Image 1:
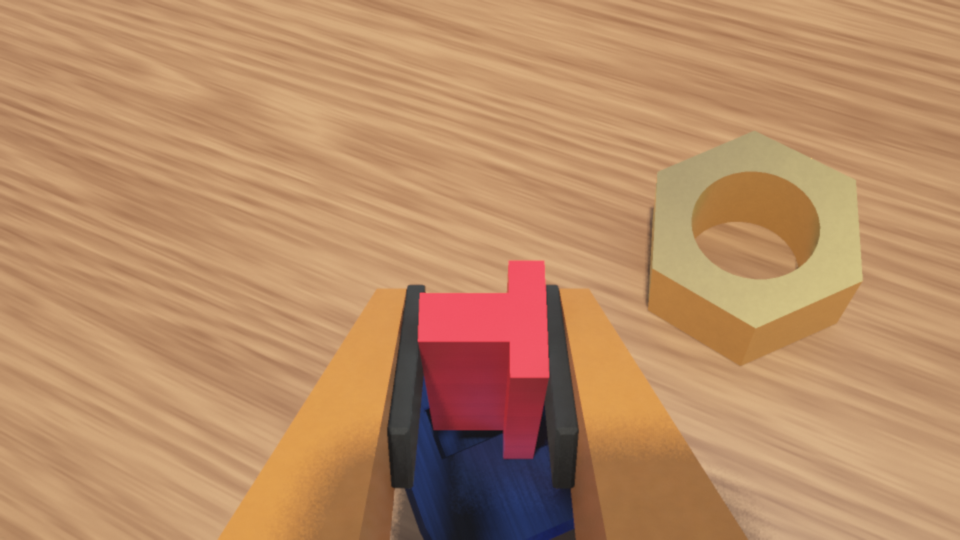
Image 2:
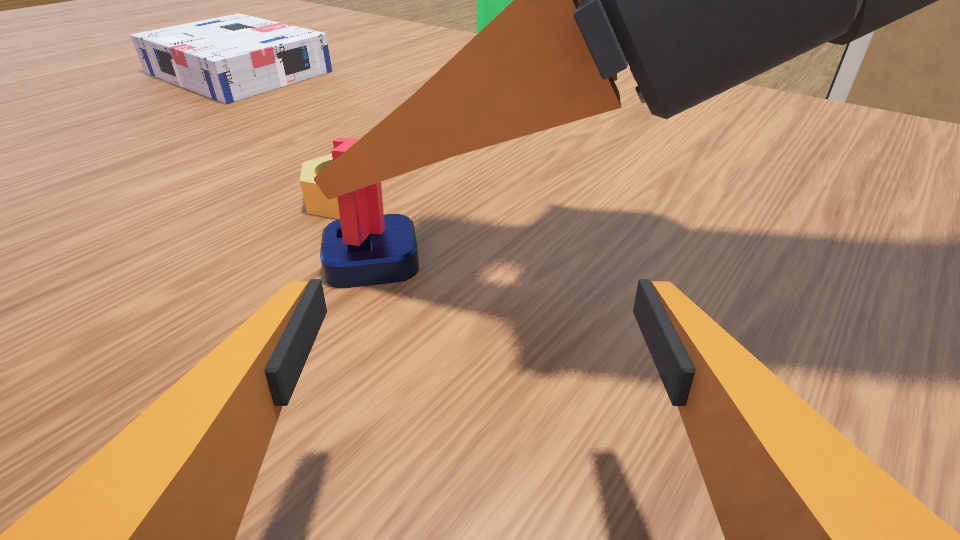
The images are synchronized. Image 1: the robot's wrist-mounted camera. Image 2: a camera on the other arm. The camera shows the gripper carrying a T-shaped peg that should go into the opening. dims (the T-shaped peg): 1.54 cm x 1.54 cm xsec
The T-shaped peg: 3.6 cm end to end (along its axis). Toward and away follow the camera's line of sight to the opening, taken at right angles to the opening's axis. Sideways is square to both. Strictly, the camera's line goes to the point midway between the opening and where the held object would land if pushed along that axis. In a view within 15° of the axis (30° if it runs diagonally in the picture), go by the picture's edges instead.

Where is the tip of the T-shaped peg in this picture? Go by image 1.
[482, 410]
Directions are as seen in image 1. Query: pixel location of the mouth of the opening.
[484, 411]
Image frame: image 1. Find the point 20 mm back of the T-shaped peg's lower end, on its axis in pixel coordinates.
[482, 365]
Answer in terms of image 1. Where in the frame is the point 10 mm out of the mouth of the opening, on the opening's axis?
[476, 391]
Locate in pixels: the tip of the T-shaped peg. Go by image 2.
[359, 236]
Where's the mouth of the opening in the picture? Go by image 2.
[359, 238]
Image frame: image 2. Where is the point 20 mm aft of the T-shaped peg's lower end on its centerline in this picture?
[353, 187]
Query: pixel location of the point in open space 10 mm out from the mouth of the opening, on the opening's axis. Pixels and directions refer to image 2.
[355, 216]
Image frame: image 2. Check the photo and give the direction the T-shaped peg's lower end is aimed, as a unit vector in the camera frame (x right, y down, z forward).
[-0.01, 0.87, 0.50]
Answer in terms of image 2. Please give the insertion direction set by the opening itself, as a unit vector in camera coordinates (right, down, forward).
[0.00, 0.80, 0.60]
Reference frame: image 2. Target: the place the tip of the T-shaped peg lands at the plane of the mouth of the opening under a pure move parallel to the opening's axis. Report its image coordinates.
[359, 238]
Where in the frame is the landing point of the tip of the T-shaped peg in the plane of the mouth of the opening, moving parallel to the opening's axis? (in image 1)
[483, 412]
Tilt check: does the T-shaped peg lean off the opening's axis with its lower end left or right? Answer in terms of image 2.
left
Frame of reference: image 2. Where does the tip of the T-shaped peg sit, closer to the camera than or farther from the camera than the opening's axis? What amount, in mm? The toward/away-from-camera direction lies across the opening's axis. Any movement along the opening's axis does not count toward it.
0.2 mm closer
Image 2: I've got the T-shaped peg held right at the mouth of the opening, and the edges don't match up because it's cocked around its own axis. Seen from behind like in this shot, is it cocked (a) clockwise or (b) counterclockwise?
a
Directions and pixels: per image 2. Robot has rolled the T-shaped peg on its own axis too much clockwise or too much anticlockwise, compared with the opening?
clockwise
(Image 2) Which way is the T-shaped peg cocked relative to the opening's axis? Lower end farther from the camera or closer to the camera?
closer
